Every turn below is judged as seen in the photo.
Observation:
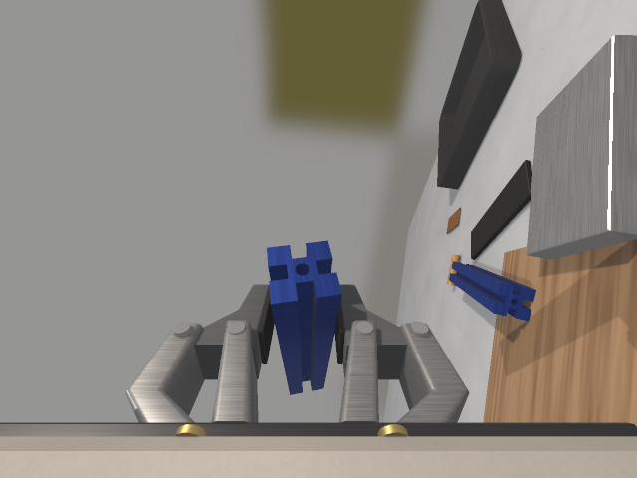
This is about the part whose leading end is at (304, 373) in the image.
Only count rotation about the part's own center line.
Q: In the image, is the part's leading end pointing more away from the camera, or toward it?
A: Away
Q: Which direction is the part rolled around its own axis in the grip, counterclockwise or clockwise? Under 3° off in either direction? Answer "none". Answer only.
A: Counterclockwise
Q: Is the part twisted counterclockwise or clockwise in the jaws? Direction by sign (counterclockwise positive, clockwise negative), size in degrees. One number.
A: 10
